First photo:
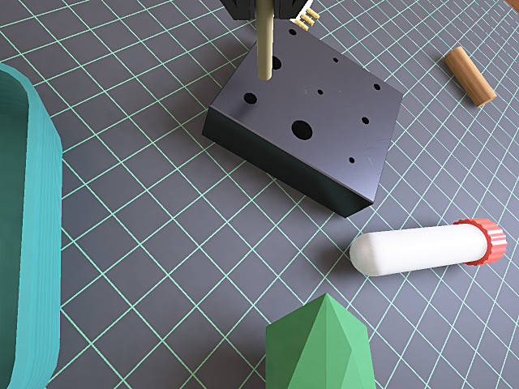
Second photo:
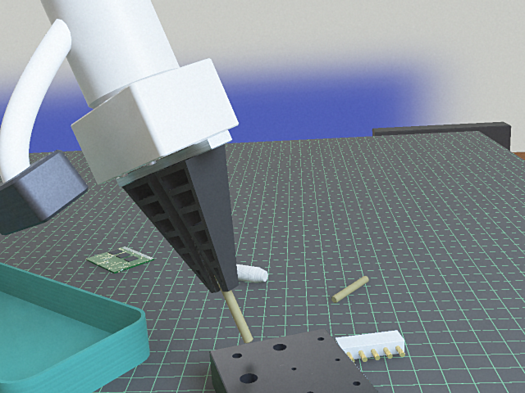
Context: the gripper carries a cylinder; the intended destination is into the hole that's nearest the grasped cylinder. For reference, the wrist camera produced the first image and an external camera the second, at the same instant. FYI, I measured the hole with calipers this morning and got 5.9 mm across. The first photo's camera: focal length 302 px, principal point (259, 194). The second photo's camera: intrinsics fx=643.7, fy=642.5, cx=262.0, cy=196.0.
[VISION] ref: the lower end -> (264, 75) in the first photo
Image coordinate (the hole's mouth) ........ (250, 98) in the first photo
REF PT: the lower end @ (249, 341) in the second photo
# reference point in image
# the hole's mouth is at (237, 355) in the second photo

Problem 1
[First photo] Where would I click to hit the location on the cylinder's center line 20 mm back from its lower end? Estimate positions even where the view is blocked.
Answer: (264, 40)
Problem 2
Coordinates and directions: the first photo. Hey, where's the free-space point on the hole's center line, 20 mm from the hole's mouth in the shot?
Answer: (266, 63)
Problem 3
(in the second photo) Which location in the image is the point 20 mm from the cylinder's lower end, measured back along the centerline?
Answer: (235, 310)
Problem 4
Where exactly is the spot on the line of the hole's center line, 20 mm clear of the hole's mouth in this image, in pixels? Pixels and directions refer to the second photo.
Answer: (234, 324)
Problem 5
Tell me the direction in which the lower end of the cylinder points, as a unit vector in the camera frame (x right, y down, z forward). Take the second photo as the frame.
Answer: [0.39, 0.91, 0.11]
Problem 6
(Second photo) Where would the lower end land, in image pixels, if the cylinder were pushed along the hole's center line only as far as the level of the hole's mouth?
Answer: (249, 353)
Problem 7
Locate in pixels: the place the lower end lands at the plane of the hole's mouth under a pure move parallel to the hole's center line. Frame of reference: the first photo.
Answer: (258, 88)
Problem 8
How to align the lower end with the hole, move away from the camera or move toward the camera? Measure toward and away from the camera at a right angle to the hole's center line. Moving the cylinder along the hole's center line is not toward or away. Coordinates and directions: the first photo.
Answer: Toward
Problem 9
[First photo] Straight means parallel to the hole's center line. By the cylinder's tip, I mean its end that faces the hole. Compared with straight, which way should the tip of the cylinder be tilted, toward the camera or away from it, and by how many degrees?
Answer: Toward the camera, 15.7°
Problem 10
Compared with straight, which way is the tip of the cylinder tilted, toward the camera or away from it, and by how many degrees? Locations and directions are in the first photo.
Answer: Away from the camera, 15.7°
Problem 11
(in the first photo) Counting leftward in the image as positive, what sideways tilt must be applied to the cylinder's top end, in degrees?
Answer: -15.0°
